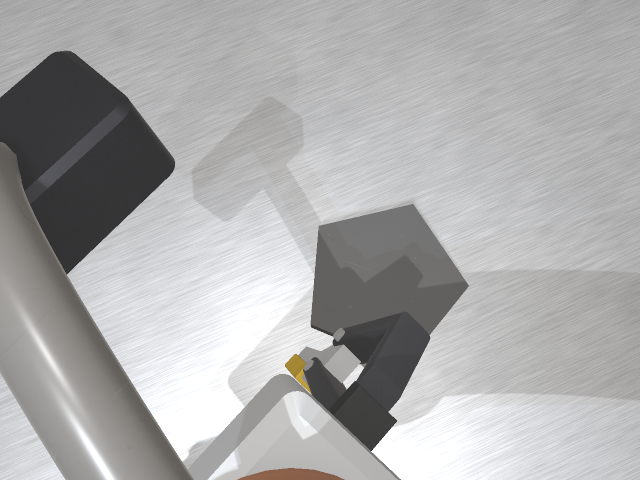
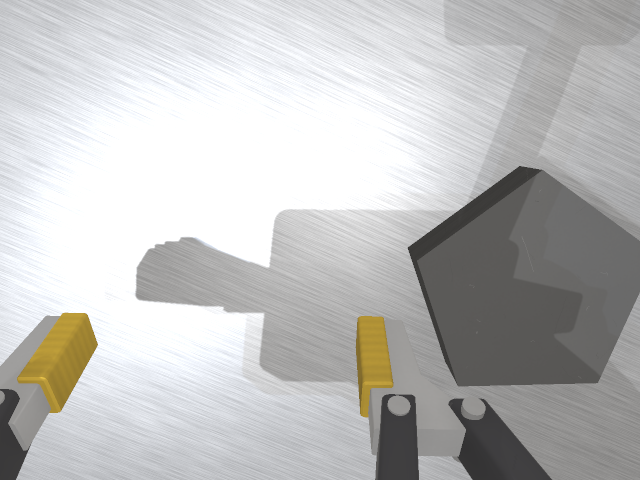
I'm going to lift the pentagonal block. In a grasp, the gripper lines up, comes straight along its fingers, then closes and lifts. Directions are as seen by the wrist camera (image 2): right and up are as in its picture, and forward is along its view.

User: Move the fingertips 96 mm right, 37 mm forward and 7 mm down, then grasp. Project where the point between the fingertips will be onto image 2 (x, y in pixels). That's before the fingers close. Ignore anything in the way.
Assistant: (527, 330)

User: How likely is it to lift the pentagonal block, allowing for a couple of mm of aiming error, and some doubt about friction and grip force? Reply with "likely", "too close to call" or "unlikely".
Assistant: likely
